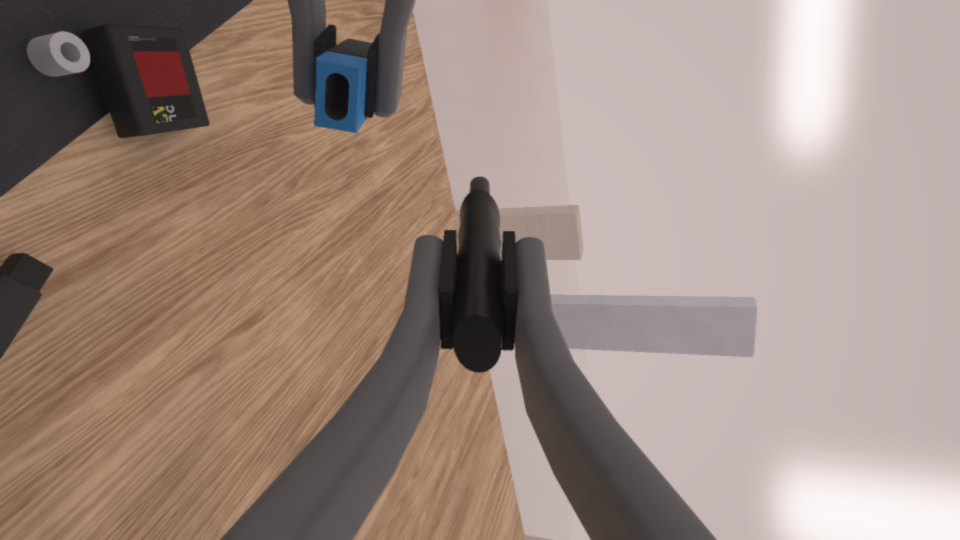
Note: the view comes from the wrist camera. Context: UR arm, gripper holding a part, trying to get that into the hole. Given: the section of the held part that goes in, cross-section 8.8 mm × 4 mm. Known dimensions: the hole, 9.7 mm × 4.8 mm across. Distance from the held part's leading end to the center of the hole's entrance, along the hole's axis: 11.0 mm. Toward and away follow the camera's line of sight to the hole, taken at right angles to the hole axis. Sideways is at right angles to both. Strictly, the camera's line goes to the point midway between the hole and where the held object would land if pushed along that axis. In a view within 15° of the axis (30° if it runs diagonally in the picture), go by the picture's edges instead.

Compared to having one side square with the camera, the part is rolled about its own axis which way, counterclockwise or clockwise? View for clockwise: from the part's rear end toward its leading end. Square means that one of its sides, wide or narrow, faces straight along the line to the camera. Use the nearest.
Counterclockwise
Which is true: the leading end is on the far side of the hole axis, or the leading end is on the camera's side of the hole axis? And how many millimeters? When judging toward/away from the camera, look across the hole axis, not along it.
Far side, 5.5 mm
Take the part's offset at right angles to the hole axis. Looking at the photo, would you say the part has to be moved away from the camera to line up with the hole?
No
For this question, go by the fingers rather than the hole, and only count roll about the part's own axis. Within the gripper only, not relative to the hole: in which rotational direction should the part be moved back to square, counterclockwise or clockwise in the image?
Clockwise
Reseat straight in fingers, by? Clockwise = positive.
+4°
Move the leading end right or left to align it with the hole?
Left
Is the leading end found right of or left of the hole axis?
Right
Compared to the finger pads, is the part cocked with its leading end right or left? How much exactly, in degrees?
0 degrees
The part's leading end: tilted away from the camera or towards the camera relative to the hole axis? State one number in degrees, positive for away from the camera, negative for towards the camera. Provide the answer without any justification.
-10
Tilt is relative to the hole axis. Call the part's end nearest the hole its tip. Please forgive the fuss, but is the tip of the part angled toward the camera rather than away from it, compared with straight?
Yes
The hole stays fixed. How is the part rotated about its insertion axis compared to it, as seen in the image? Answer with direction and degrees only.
counterclockwise 14 degrees
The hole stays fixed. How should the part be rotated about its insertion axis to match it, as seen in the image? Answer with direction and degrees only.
clockwise 14 degrees
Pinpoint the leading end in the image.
[480, 194]
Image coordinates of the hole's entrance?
[336, 97]
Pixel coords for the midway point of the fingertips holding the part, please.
[479, 260]
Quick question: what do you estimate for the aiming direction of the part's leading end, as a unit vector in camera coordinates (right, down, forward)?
[0.01, -0.64, 0.77]
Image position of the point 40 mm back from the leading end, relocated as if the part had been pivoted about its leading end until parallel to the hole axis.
[486, 297]
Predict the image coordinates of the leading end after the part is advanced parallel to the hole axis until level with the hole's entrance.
[479, 176]
